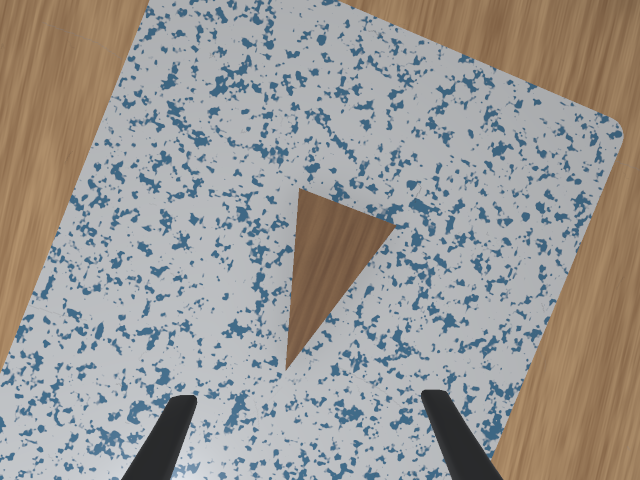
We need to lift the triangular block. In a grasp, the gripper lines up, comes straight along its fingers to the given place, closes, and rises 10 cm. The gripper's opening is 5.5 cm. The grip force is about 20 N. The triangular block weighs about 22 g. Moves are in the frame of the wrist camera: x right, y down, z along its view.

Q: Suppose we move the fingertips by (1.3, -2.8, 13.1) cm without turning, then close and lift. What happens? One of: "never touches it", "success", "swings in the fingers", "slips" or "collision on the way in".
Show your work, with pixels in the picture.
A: Open fingertips: (288, 260) and (387, 259)
Their height above the table: 0.6 cm
Way in: clear.
The fingers overlap it by 0.9 cm from their tips.
Width at the pads: 4.1 cm
Once gripped, the pads press on it about 20° from head-on.
Weight: about 22 g
Center of mass: (326, 260)
The pads can hold that.
Answer: success

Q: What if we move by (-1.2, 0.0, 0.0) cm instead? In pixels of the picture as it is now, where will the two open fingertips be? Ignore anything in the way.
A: (149, 400) and (374, 395)

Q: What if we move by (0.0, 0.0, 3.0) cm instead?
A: (224, 364) and (398, 360)

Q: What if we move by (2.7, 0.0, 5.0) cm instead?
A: (311, 347) and (461, 344)

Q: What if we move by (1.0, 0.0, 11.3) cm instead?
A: (281, 316) and (388, 314)
